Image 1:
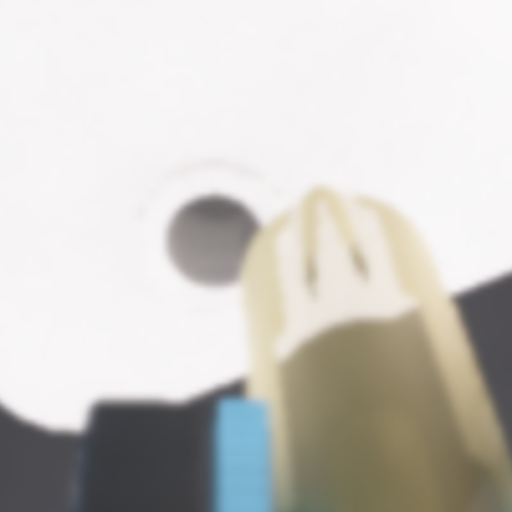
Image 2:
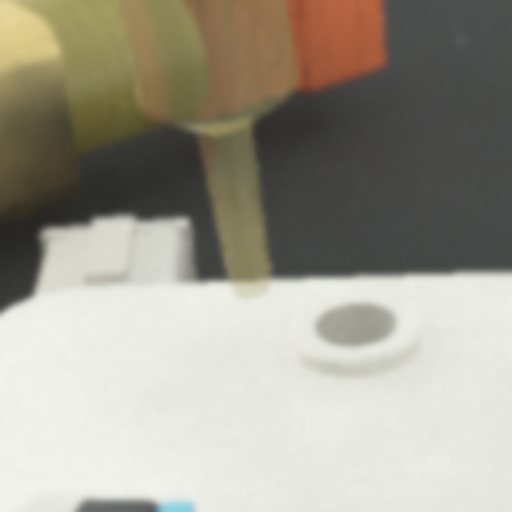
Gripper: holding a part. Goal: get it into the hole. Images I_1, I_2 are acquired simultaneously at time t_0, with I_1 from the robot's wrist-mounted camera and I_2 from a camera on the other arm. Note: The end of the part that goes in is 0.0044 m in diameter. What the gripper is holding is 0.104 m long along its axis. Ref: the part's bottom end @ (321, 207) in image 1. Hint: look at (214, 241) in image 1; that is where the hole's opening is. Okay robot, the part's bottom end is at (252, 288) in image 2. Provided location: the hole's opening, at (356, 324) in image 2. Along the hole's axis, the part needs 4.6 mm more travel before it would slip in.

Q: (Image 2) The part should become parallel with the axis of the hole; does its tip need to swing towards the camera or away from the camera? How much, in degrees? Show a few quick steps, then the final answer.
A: If it were straight, the part would be seen about 61° from end-on
It's seen about 59° from end-on
Its tail end leans 61 - 59 = 2° towards the camera, so its tip points away from the camera
So: Towards, 2°
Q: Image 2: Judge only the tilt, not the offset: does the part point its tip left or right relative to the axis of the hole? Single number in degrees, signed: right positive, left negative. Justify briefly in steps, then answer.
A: Tip at (252, 288)
20 mm back along its center line: (216, 85)
If it were straight, that would be at (229, 81)
The difference has a component of 12.6 px left
At about 12.02 px/mm, that's 12.6 / 12.02 = 1.0 mm
Its tail end leans asin(1.0 / 20) = 3° that way, so its tip points right
So: 3
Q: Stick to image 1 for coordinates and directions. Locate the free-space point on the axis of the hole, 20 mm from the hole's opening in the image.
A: (210, 338)
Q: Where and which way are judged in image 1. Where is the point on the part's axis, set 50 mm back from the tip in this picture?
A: (378, 459)
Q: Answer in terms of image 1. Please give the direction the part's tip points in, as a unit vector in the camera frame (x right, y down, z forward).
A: [-0.01, -0.21, 0.98]
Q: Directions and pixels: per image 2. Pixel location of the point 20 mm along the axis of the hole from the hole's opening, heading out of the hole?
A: (342, 123)
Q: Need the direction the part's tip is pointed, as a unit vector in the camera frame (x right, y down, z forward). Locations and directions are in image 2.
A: [0.09, 0.85, 0.52]
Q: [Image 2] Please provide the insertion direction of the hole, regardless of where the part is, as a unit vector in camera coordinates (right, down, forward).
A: [0.04, 0.87, 0.49]
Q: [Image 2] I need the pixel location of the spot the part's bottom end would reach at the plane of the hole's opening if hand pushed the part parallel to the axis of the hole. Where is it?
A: (256, 332)
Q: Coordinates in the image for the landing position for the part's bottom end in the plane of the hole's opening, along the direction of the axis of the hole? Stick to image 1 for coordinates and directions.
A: (319, 188)
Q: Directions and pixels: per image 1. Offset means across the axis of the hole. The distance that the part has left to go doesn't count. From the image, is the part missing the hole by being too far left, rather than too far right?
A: No
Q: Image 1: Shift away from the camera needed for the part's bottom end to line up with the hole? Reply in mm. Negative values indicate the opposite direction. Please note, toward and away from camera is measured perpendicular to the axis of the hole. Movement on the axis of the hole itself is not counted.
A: 4.1
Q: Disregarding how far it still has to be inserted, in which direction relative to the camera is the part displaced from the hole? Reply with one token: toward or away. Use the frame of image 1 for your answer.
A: toward
